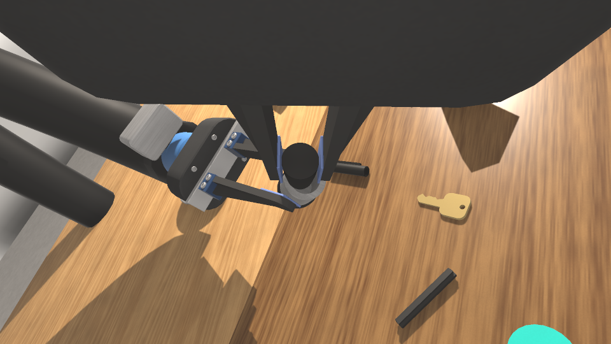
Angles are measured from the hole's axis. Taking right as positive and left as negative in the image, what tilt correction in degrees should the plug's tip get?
-7.4°
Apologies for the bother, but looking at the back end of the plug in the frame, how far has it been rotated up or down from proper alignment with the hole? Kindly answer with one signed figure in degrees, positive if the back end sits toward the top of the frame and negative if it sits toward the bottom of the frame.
+3.5°
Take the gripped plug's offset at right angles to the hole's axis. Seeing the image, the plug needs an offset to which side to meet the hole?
The right
